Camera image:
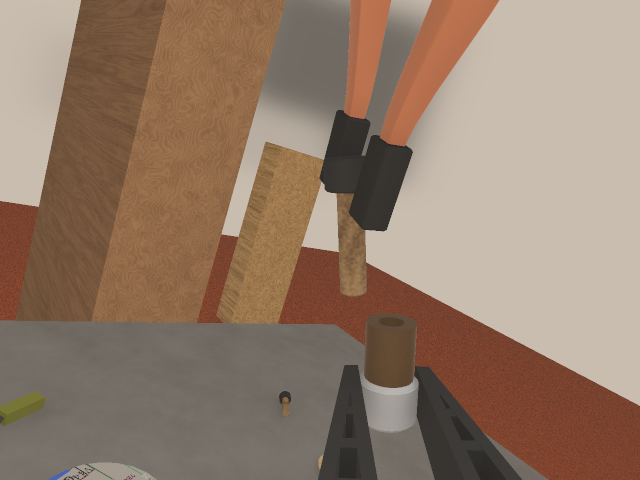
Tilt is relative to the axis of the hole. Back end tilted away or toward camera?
toward
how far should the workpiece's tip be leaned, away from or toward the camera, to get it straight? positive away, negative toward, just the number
-4.0°
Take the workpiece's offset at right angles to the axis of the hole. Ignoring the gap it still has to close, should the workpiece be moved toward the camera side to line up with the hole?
No
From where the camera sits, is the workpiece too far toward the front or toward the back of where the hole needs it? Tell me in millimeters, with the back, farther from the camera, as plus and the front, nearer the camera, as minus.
-6.0 mm
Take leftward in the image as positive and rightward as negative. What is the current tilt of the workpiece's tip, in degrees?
-3.4°
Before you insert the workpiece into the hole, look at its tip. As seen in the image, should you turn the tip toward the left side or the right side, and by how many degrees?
The left side, 3.4 degrees
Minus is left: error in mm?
-10.9 mm
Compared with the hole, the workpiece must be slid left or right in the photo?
Right
